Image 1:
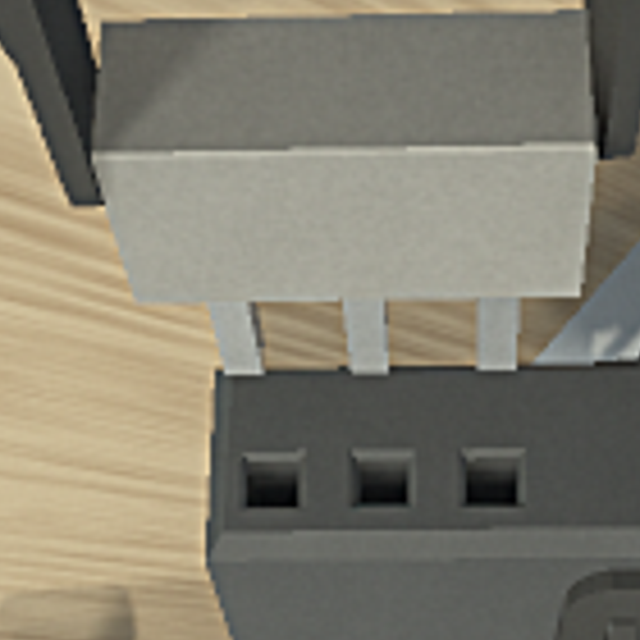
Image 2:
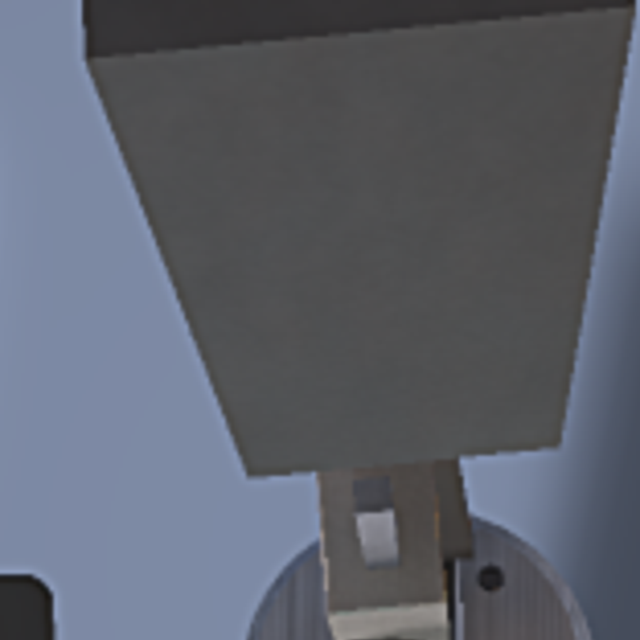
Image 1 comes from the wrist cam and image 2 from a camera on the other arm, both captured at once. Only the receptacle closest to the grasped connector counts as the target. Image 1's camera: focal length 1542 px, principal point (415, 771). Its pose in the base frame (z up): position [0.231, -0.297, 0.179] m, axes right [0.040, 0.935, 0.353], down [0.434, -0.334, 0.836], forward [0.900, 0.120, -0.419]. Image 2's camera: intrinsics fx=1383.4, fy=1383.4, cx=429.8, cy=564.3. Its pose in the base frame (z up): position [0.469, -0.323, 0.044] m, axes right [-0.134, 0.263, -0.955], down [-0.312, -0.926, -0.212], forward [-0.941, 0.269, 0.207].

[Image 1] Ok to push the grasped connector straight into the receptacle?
Yes. It's lined up and straight, so guide it straight in.
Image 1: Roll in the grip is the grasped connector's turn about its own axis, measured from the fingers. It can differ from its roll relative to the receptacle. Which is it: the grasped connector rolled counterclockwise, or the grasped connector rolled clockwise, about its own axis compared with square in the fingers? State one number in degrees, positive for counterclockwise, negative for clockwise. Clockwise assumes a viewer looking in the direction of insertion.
-5
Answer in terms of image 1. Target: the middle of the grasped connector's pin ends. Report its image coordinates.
(370, 356)
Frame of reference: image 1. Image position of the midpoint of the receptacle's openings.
(382, 479)
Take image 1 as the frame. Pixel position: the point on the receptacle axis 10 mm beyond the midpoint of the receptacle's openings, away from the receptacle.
(377, 429)
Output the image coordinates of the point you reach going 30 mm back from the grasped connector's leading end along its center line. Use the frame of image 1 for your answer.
(347, 128)
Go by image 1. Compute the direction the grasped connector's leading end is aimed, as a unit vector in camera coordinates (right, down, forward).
[0.03, 0.33, 0.94]
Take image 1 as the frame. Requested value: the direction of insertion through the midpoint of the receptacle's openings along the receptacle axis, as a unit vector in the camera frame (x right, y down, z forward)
[0.03, 0.33, 0.94]
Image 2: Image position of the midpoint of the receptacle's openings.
(340, 265)
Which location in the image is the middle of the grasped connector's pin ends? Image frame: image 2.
(362, 383)
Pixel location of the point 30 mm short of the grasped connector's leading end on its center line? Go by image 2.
(379, 493)
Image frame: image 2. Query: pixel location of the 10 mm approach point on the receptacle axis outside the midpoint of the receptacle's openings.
(349, 322)
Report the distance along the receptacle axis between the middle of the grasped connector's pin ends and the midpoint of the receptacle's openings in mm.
23 mm
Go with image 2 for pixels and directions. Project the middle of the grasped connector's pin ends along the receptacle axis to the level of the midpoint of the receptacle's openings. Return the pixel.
(344, 265)
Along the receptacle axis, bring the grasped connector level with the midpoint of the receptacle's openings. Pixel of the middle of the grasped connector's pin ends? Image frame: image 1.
(381, 476)
